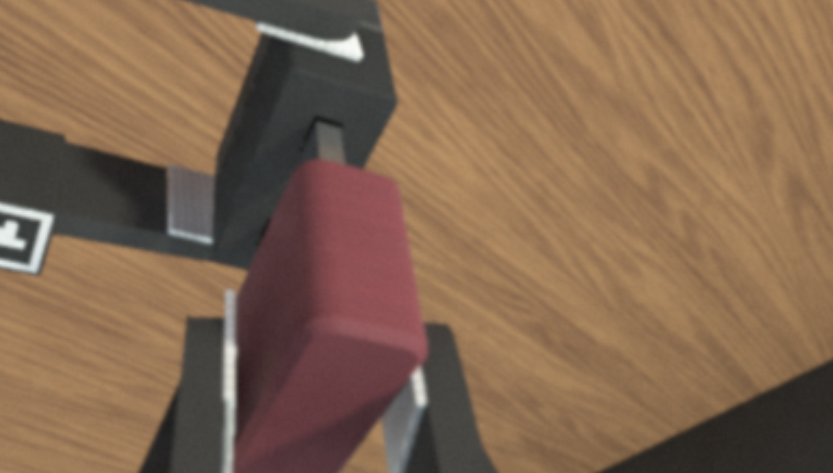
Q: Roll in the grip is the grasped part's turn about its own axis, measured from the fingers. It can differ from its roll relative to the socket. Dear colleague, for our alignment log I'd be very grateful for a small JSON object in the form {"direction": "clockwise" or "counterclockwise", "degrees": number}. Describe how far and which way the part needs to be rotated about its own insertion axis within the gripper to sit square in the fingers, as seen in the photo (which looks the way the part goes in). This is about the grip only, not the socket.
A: {"direction": "counterclockwise", "degrees": 16.1}
